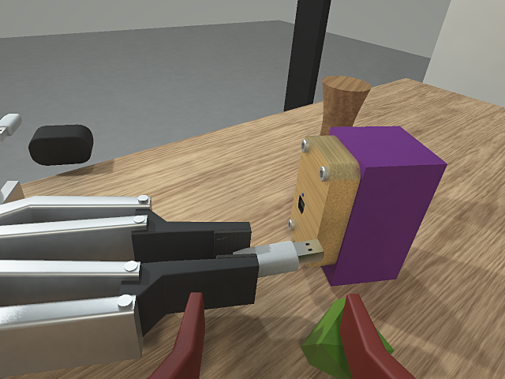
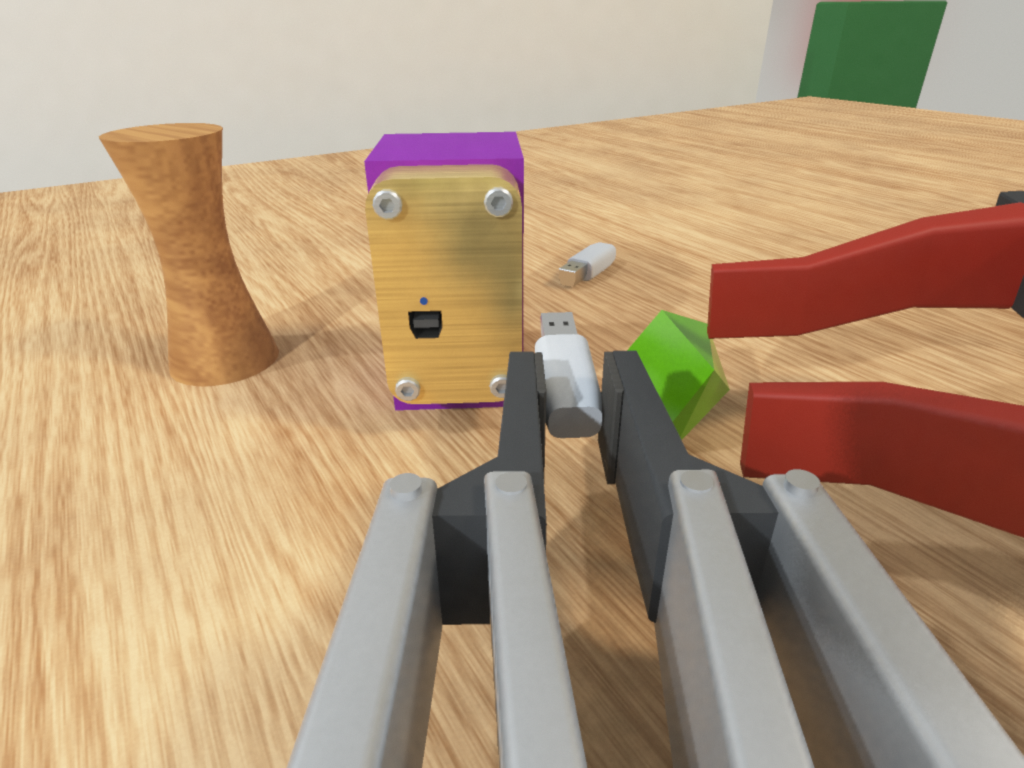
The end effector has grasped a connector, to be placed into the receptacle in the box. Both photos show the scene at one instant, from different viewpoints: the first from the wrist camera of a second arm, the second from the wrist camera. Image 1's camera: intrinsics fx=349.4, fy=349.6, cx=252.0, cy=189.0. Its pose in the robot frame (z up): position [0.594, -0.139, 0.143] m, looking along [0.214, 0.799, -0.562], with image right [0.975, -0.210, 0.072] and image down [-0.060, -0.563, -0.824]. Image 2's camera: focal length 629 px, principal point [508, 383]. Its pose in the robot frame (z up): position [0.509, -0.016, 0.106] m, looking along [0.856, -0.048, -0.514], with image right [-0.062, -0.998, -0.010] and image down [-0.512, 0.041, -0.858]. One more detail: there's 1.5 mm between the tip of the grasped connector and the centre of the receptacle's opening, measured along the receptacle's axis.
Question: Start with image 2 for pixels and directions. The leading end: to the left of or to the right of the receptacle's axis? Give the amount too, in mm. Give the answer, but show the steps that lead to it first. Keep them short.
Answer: Leading end at [555, 324], receptacle at [425, 324]
Gap along the axis ≈ 1.5 mm
Pushed straight in, it lands at [555, 321]
Its miss has a component of 129.4 px to the right
Scale that way ≈ 3.85 px/mm
Offset = 129.4 / 3.85 = 33.6 mm
=> Right, 33.6 mm
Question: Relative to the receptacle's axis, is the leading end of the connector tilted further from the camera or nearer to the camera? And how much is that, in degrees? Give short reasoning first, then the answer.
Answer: If it were straight, the connector would be seen about 26° from end-on
It's seen about 33° from end-on
Its rear end leans 33 - 26 = 7° further from the camera, so its leading end points nearer to the camera
=> Nearer, 7 degrees
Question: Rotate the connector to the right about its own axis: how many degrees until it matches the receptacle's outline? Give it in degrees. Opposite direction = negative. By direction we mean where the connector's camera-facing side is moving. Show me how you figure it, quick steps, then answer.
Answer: Across its leading end, its midline runs from [540, 324] to [571, 323]
Matched to the receptacle, that would run from [540, 324] to [571, 323]
So it's rolled about 0°
=> 0
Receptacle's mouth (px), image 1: [301, 205]
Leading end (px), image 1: [320, 250]
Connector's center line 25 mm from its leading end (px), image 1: [266, 260]
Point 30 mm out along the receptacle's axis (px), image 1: [244, 208]
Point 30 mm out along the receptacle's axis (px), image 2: [416, 384]
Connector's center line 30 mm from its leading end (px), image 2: [570, 396]
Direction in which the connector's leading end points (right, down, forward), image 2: [-0.05, -0.61, 0.79]
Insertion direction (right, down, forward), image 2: [-0.04, -0.51, 0.86]
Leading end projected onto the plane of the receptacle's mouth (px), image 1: [323, 250]
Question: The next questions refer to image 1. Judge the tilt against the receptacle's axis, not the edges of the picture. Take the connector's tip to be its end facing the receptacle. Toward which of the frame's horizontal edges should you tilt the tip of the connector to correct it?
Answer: Toward the bottom edge
